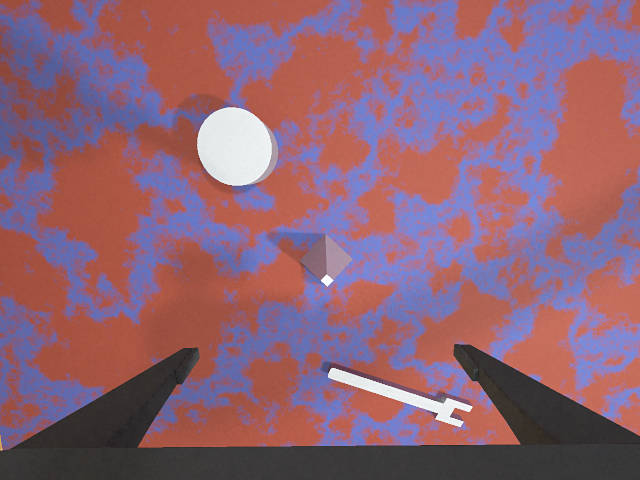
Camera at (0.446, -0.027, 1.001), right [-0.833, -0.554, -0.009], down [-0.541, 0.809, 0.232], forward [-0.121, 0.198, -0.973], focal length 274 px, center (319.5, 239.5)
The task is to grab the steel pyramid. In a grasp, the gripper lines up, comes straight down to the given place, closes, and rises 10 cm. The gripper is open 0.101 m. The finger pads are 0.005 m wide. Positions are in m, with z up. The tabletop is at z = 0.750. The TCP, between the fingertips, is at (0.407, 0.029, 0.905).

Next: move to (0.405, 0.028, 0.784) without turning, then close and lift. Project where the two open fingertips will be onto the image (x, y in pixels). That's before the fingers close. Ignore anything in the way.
(264, 261) and (386, 259)

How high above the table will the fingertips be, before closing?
0.034 m

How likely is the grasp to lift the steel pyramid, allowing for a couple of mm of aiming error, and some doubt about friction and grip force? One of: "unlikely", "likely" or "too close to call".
unlikely

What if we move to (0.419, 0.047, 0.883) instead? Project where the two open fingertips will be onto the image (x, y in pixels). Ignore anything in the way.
(177, 339) and (386, 336)

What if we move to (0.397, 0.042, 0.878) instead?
(226, 346) and (425, 344)

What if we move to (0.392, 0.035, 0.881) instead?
(240, 346) and (445, 344)

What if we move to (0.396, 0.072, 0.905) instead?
(174, 435) and (406, 433)

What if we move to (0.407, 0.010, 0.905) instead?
(221, 317) and (484, 314)

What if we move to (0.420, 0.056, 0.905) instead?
(140, 385) and (385, 382)

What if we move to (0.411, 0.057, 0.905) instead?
(158, 396) and (399, 394)

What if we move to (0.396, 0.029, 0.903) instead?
(223, 362) and (471, 359)
